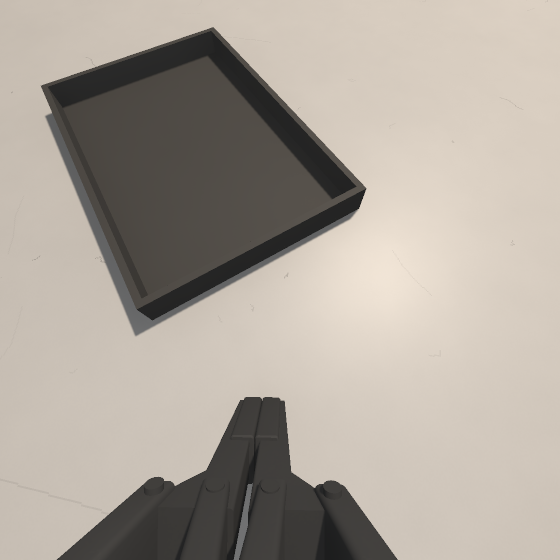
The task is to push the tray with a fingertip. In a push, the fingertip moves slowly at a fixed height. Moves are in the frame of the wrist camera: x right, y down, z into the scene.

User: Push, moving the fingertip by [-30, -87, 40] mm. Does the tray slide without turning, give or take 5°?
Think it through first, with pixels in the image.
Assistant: The push goes from [262, 415] to [214, 234].
In the image, it goes mostly up.
The center of mass is at [191, 148].
The push's line passes through the center of mass.
Pushing up, through the center of mass, slides it with almost no turn.
Answer: Yes

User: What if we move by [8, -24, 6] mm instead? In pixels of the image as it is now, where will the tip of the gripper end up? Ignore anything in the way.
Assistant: [279, 358]
